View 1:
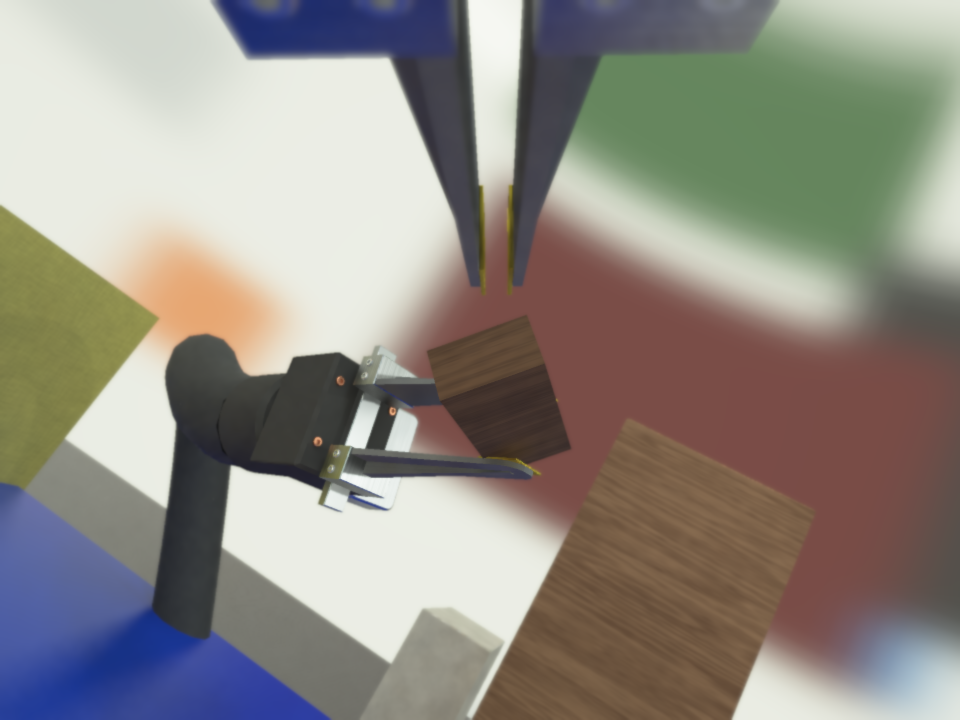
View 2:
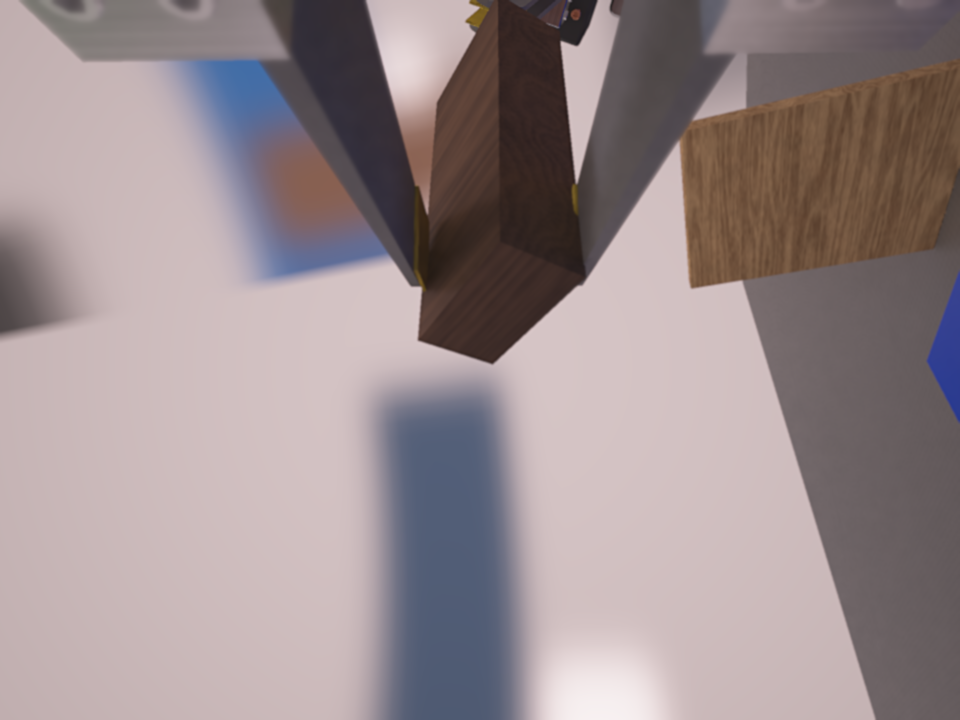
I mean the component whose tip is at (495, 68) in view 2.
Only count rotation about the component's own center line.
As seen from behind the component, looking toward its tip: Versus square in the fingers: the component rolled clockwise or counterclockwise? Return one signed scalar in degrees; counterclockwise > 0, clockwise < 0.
-31

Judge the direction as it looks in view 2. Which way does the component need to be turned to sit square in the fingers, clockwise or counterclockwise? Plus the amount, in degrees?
Counterclockwise, 31°

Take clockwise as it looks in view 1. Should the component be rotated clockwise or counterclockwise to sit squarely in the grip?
Clockwise
